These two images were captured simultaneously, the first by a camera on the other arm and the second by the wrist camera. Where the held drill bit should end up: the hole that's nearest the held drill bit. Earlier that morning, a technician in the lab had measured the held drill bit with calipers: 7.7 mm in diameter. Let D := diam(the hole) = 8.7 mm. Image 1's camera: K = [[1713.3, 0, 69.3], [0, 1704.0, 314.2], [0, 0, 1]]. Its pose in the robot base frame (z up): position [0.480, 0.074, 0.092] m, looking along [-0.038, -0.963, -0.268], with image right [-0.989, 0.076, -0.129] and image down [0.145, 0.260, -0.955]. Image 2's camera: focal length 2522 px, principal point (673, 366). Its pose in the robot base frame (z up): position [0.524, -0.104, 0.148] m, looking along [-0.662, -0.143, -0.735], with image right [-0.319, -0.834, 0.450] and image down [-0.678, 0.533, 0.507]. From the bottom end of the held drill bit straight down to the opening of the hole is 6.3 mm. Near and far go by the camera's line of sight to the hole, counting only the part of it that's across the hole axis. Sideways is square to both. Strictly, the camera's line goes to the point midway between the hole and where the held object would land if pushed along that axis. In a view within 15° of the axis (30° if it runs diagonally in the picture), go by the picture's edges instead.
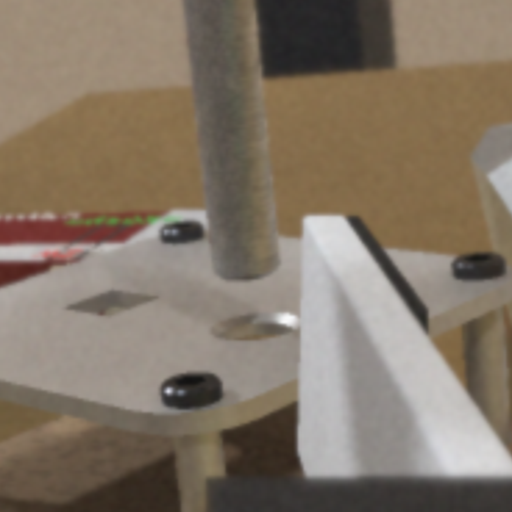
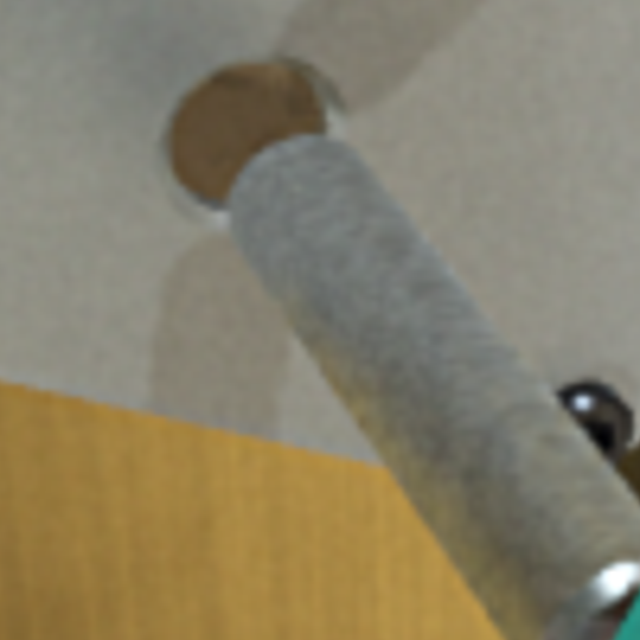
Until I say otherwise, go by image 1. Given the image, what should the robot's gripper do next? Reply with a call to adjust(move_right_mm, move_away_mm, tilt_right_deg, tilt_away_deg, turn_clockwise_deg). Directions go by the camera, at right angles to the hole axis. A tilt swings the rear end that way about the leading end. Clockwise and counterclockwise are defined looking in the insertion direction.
adjust(0.3, -0.1, 0, 0, 0)
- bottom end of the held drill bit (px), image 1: (247, 273)
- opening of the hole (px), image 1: (255, 326)
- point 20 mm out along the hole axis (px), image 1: (237, 155)
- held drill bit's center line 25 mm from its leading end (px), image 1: (223, 54)
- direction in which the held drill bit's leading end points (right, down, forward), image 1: [0.13, 0.95, 0.27]
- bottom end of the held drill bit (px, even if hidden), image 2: (295, 197)
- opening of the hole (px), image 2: (254, 146)
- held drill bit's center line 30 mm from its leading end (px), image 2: (541, 529)
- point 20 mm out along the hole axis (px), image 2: (396, 338)
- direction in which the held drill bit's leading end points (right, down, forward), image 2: [-0.45, -0.51, 0.74]
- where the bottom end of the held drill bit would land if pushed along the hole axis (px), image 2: (254, 141)
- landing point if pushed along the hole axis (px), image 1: (252, 326)
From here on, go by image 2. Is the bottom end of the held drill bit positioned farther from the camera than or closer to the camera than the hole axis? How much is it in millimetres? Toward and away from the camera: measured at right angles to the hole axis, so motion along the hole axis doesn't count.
0 mm
